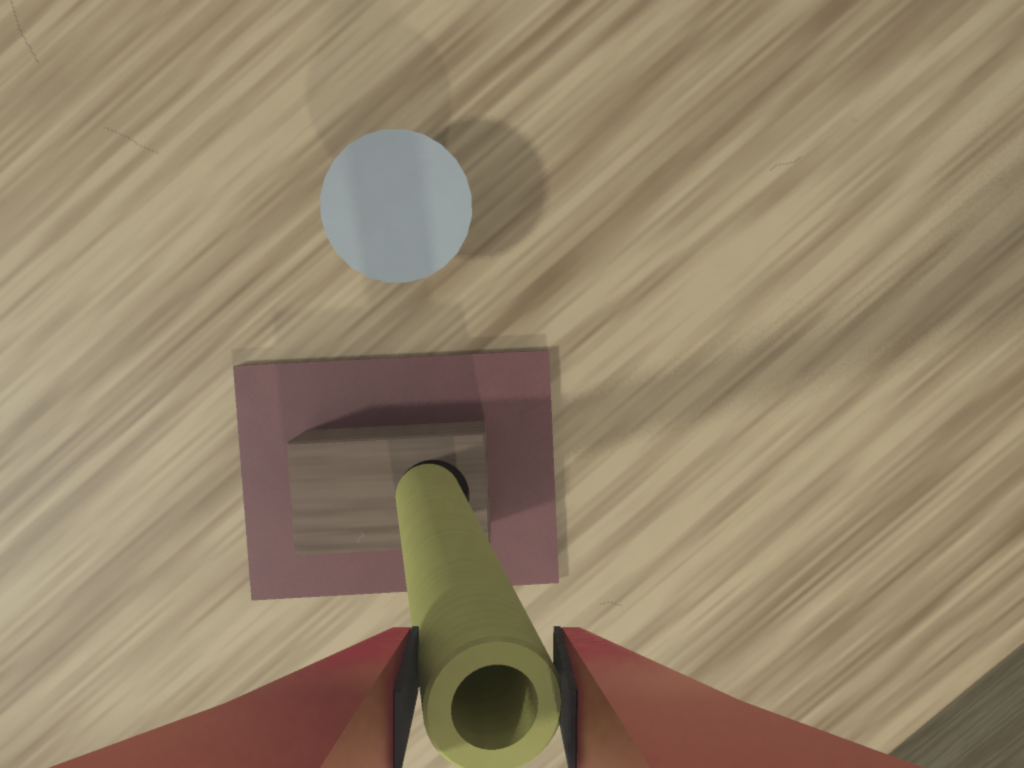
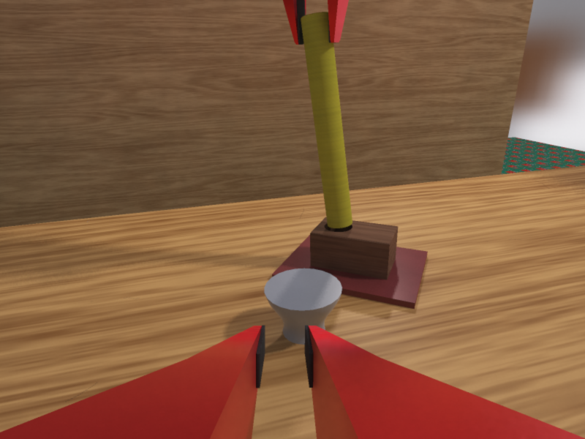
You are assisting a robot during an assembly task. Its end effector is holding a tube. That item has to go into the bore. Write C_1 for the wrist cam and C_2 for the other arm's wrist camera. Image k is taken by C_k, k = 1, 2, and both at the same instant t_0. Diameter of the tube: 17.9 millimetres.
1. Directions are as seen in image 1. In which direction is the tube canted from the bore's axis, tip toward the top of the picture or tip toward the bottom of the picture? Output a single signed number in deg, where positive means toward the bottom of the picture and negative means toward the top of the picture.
1

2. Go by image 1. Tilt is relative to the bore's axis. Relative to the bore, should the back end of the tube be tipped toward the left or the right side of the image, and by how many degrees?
Toward the left side, 7 degrees

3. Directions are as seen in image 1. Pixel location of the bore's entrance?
(433, 495)

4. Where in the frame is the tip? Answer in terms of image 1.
(428, 495)

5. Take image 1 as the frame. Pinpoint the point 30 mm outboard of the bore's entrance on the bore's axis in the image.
(425, 521)

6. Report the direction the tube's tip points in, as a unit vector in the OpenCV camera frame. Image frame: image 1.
[-0.16, -0.08, 0.98]

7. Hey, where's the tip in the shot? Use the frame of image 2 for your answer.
(339, 223)

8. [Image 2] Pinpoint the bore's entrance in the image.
(338, 226)

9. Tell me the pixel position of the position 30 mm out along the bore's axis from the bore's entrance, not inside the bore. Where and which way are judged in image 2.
(339, 186)

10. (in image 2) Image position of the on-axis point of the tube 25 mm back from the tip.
(335, 190)

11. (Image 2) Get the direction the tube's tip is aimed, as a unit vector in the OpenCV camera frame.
[0.15, 0.93, 0.33]

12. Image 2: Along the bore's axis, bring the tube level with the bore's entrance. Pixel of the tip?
(339, 226)

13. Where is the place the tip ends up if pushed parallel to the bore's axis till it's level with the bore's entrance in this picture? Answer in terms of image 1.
(428, 493)

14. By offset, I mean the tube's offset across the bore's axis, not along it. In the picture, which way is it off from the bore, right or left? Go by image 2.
right

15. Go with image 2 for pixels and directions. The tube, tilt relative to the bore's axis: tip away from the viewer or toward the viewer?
Toward

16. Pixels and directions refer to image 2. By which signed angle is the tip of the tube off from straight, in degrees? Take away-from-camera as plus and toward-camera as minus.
-2°

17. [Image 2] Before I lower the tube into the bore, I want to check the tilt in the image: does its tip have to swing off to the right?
No

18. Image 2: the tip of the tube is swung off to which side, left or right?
right
